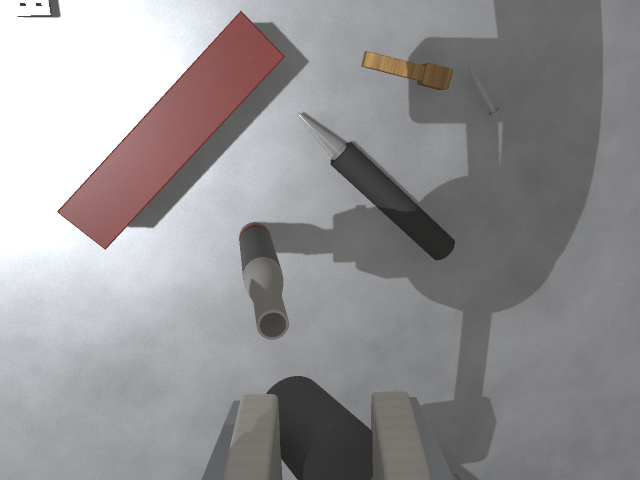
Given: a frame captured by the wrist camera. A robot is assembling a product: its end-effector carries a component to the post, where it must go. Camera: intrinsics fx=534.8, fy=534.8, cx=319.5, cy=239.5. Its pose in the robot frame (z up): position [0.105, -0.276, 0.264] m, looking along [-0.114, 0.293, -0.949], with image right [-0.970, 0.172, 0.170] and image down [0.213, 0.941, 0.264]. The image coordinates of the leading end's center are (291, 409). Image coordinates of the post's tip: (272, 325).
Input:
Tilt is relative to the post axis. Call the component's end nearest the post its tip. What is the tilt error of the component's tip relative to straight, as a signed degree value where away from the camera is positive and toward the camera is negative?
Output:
+3°
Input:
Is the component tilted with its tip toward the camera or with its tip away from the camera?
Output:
It's tilted 3° with its tip away from the camera.
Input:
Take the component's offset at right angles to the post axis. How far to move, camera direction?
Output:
7.4 mm away from the camera.
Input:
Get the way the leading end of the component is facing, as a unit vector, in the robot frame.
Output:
[0.31, 0.05, -0.95]
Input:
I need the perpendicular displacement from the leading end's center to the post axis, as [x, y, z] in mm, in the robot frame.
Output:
[0.2, 7.4, 0.0]
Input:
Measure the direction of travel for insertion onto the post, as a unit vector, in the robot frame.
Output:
[0.00, 0.00, -1.00]
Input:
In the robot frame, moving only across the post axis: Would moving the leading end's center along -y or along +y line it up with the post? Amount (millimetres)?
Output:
+y, 7.4 mm
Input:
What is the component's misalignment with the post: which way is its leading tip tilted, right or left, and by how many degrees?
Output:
Left, 18 degrees
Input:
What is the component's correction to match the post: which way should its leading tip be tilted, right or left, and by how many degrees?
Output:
Right, 18 degrees
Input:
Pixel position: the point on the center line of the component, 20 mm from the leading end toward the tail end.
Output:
(337, 458)
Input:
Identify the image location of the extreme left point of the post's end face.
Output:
(257, 328)
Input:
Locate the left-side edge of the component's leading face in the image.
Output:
(258, 424)
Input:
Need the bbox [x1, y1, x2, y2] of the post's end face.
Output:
[256, 310, 289, 339]
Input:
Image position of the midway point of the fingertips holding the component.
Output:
(325, 444)
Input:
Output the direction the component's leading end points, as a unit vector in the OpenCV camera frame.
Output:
[-0.45, -0.14, 0.88]
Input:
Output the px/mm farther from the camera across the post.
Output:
2.9
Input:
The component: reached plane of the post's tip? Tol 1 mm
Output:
no
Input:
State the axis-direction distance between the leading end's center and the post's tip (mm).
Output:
58.8 mm
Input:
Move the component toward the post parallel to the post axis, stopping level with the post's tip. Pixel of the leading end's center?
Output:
(268, 303)
